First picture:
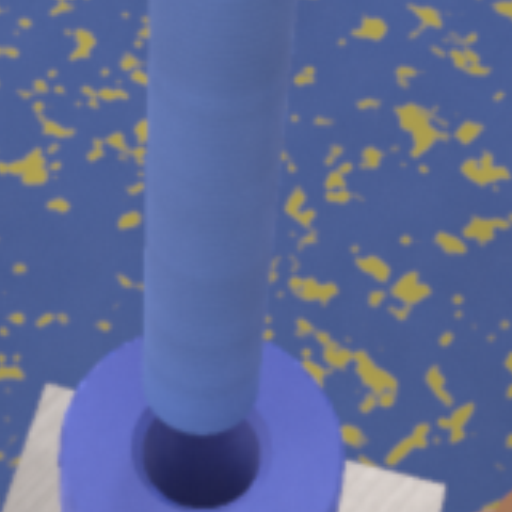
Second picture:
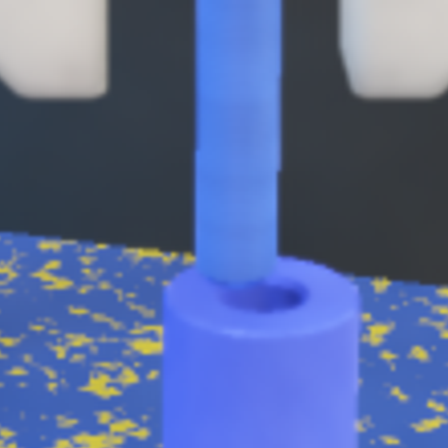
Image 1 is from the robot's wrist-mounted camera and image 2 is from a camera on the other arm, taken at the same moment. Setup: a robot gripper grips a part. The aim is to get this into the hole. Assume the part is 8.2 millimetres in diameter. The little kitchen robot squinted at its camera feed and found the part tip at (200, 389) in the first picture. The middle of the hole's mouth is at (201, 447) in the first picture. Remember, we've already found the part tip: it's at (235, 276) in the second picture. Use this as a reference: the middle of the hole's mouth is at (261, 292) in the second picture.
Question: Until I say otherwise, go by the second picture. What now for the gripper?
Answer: Move the part 3 mm right and 2 mm to the far side. Then push it straight in.
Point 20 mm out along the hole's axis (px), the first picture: (211, 290)
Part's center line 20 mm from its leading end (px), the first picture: (209, 226)
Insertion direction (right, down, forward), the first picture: [0.00, 0.70, 0.72]
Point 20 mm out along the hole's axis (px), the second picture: (265, 108)
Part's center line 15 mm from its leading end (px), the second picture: (237, 137)
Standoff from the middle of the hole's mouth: 2 mm
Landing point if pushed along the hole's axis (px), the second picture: (235, 298)
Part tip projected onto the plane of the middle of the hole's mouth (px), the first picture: (199, 406)
